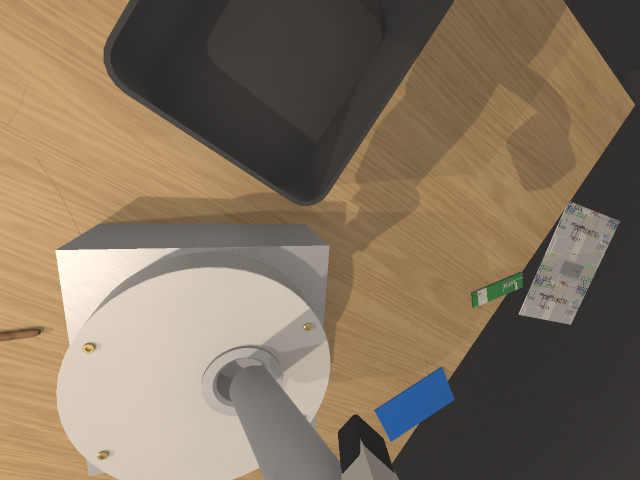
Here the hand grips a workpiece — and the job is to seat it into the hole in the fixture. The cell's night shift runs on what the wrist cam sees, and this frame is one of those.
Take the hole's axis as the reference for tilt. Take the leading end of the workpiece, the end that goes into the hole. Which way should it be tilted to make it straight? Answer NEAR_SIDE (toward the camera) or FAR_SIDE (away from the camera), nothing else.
NEAR_SIDE
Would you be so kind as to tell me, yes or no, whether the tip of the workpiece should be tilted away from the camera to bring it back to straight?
No
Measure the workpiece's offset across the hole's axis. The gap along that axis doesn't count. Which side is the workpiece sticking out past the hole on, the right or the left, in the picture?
right
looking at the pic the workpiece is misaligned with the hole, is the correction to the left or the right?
to the left
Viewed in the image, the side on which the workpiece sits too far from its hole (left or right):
Right
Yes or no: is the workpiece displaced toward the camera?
Yes
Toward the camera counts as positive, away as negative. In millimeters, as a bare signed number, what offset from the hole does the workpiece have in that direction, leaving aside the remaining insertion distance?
3.3
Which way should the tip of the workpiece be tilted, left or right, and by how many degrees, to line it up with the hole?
Right, 10 degrees
